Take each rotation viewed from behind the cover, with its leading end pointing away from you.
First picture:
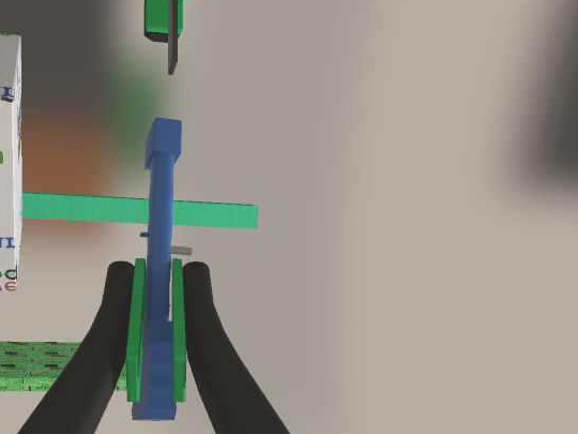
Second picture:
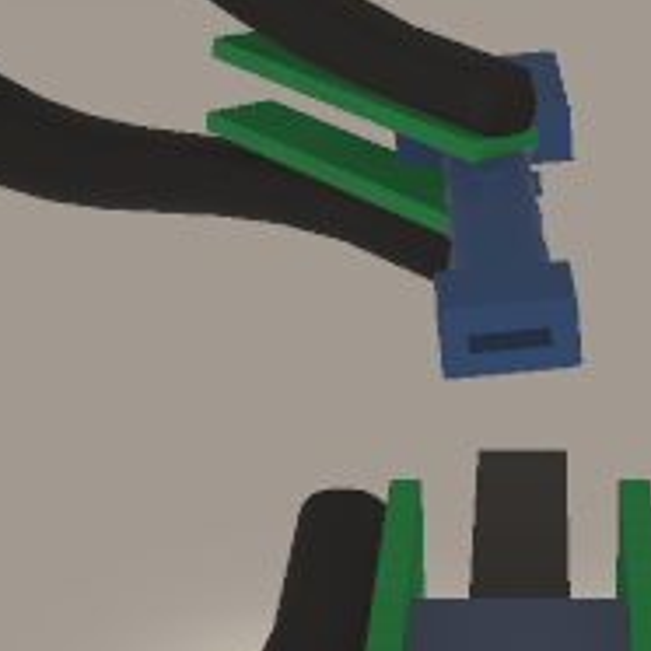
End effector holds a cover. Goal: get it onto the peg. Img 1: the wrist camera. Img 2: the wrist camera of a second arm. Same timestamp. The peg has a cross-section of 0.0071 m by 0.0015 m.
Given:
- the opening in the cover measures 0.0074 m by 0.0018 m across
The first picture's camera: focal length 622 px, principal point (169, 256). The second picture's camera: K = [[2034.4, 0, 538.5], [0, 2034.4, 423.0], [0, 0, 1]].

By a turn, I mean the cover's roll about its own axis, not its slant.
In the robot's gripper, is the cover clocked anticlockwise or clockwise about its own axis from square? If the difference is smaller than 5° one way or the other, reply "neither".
clockwise
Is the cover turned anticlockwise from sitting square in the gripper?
no
